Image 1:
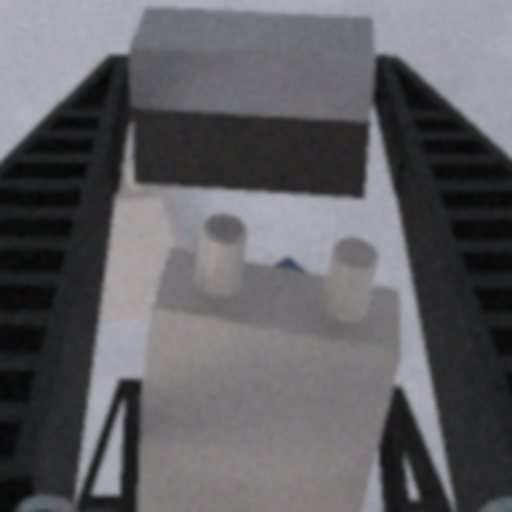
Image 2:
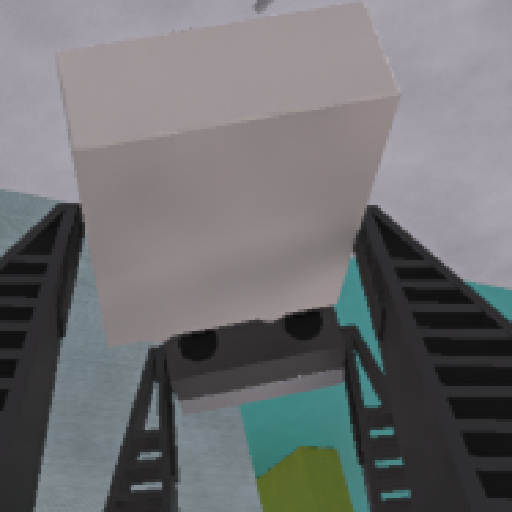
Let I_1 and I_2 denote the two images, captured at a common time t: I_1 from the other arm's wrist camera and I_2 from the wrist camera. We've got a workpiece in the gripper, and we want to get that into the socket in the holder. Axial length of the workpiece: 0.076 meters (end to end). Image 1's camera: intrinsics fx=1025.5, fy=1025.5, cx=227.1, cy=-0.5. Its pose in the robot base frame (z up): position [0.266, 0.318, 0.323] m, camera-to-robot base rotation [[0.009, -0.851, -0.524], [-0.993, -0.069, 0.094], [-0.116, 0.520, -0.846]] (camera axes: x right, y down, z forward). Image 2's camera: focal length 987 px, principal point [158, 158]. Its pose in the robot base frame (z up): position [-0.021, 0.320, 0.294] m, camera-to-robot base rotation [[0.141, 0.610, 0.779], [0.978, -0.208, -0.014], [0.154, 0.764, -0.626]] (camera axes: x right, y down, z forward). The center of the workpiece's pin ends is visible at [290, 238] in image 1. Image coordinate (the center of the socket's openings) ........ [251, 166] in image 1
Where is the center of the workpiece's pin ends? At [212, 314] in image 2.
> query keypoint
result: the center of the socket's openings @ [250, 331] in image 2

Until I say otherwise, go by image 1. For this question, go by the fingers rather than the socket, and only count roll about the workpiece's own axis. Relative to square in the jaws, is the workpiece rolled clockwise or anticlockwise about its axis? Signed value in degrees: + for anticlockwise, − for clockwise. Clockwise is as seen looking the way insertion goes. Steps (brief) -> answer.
Across its tip, its midline runs from [203, 222] to [379, 254]
Square in the fingers, that would run from [202, 234] to [377, 242]
So it's rolled about 12° anticlockwise
So: 12
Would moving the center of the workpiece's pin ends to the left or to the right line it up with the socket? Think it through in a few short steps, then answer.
Tip at [290, 238], socket at [251, 166]
Gap along the axis ≈ 13.3 mm
Pushed straight in, it lands at [293, 169]
Its miss has a component of 41.8 px to the right
Scale that way ≈ 6.33 px/mm
Offset = 41.8 / 6.33 = 6.6 mm
So: left
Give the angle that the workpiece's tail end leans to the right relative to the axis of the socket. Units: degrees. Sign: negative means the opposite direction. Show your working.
Tip at [290, 238]
50 mm back along its center line: [251, 454]
If it were straight, that would be at [281, 458]
The difference has a component of 31.1 px to the left
At about 5.45 px/mm, that's 31.1 / 5.45 = 5.7 mm
Its tail end leans asin(5.7 / 50) = 7° that way, so its tip points to the right
So: -7
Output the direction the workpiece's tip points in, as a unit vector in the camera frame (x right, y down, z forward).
[0.12, -0.90, -0.43]
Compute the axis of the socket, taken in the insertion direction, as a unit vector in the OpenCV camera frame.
[0.01, -0.91, -0.42]
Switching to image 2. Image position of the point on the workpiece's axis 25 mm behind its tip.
[215, 255]
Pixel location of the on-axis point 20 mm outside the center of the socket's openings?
[243, 291]
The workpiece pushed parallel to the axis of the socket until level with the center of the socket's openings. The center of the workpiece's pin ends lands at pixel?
[218, 339]
